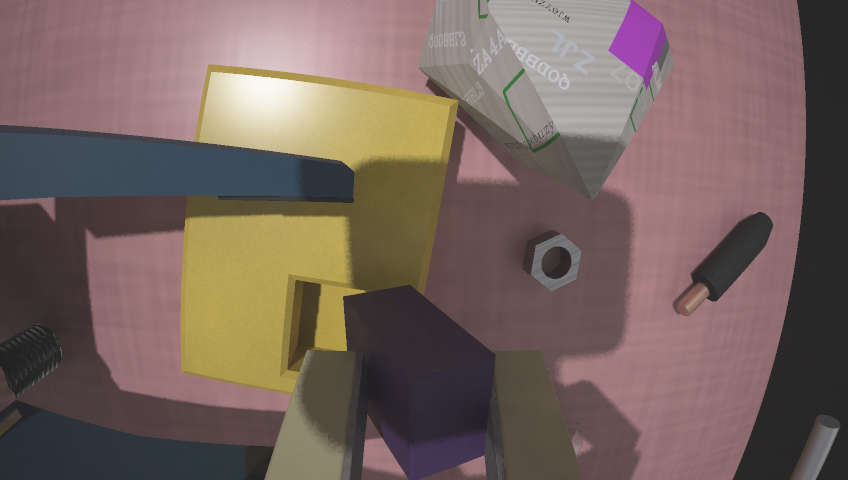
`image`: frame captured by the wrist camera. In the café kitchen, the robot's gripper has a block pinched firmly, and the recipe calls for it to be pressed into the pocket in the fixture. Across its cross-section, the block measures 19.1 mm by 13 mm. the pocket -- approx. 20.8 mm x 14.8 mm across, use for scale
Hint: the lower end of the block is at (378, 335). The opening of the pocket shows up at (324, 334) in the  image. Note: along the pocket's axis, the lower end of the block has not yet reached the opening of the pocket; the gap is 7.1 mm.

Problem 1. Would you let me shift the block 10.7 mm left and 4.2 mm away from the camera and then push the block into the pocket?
Not yet. Tilt the block's rear end 21° left and 3° towards the camera, pivoting on its tip. Turn it 12° clockwise, as seen from its rear end. Then make that move, and push it straight in.

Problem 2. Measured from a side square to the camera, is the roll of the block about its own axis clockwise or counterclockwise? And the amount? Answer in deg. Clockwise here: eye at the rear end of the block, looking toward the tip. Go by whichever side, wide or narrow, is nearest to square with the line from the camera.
31° clockwise
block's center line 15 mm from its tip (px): (411, 375)
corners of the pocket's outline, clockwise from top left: (294, 281), (366, 292), (353, 383), (286, 372)
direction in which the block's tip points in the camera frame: [-0.44, -0.26, 0.86]
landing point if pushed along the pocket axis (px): (377, 322)
